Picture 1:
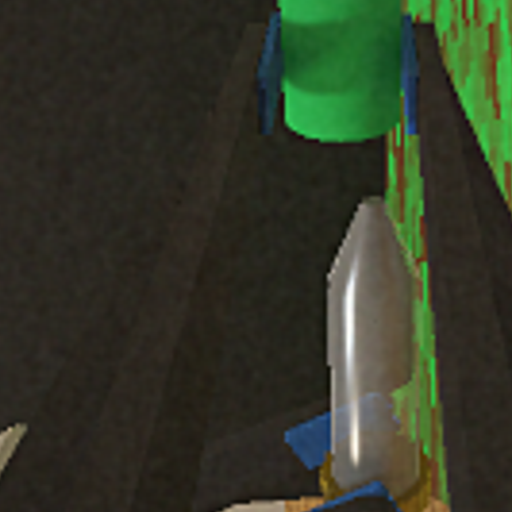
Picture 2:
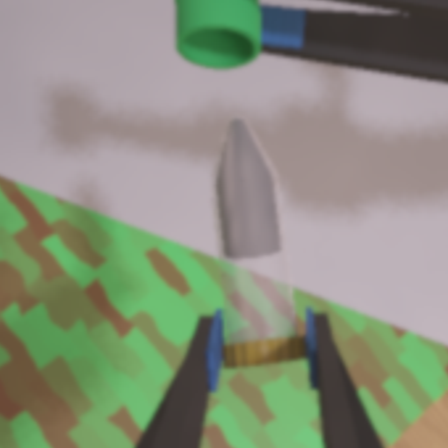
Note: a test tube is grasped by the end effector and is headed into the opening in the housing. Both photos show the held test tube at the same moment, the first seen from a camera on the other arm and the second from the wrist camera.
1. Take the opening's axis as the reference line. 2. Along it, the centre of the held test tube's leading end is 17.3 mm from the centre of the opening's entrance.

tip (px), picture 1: (374,201)
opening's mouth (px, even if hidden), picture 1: (343,115)
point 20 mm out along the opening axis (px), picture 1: (345,202)
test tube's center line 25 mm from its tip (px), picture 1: (374,310)
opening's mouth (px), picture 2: (218,48)
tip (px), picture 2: (236,118)
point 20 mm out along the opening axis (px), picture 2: (219,119)
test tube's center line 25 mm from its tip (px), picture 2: (247,204)
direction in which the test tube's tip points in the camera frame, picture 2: [-0.12, -0.99, 0.04]
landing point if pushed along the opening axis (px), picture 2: (235,59)
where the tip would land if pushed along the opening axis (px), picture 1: (373,124)
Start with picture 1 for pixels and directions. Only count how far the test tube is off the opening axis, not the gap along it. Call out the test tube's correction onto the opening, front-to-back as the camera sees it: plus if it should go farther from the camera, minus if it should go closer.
+4.3 mm
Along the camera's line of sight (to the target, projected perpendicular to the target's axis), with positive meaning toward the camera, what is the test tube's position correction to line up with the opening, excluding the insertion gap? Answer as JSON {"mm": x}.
{"mm": -4.3}
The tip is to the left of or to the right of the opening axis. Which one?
right
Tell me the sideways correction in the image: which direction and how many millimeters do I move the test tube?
Left, 6.0 mm
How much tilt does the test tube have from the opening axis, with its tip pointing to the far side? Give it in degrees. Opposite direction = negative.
+6
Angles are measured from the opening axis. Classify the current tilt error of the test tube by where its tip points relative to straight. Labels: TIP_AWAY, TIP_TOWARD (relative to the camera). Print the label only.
TIP_AWAY
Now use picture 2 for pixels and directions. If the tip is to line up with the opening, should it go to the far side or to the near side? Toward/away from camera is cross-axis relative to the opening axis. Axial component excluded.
near side
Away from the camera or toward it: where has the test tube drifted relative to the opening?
Away from it
